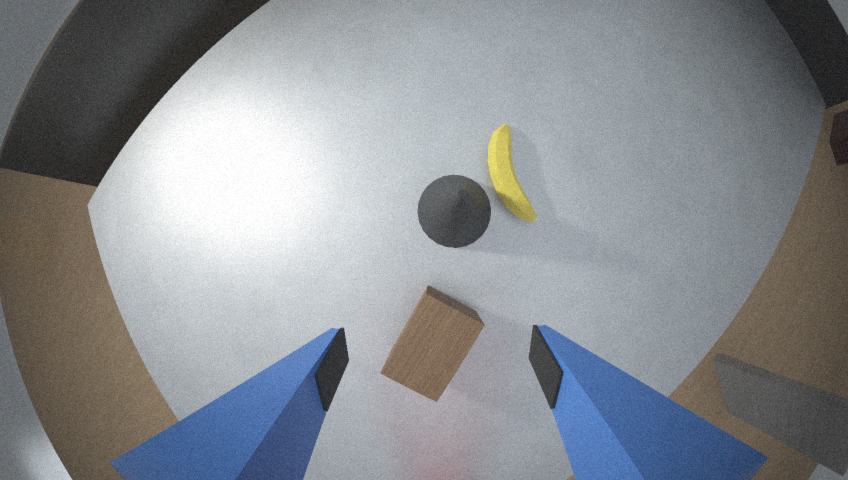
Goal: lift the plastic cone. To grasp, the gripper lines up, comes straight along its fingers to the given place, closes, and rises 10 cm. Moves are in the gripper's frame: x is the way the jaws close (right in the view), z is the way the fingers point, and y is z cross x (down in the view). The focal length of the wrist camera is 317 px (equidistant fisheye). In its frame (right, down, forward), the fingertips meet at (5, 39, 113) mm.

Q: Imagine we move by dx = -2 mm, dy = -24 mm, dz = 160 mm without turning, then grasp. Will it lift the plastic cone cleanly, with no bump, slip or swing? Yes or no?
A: No

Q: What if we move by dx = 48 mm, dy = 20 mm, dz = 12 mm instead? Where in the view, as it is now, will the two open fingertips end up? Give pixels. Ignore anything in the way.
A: (469, 369) and (611, 355)

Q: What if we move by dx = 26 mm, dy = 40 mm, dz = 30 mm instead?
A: (421, 380) and (553, 372)
